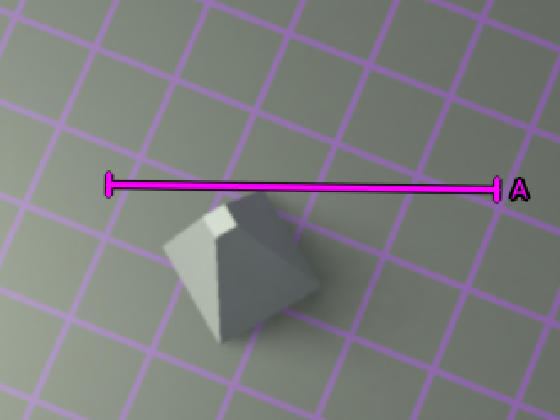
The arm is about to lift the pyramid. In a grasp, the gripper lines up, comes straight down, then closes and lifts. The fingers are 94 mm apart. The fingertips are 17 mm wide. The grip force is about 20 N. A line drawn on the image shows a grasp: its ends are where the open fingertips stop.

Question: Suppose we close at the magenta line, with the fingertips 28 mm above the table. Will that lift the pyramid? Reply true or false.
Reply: false
